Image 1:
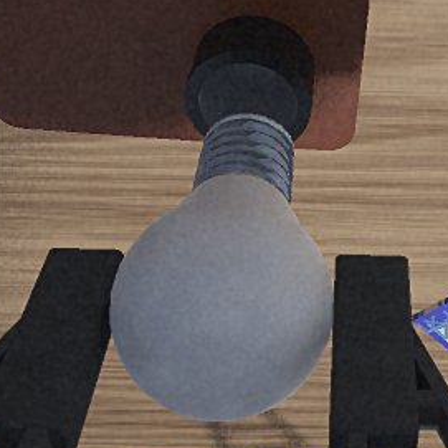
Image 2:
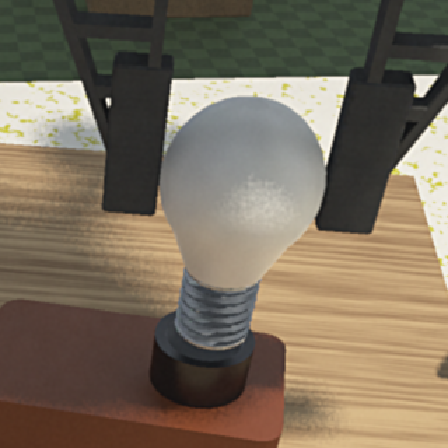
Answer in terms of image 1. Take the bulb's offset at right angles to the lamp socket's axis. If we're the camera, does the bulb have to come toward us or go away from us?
toward us

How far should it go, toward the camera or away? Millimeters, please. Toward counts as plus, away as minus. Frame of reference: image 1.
+4.8 mm

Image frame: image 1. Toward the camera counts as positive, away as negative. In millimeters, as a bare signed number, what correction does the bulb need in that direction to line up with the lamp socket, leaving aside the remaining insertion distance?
4.8

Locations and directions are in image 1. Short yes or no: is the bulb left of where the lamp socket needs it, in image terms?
No
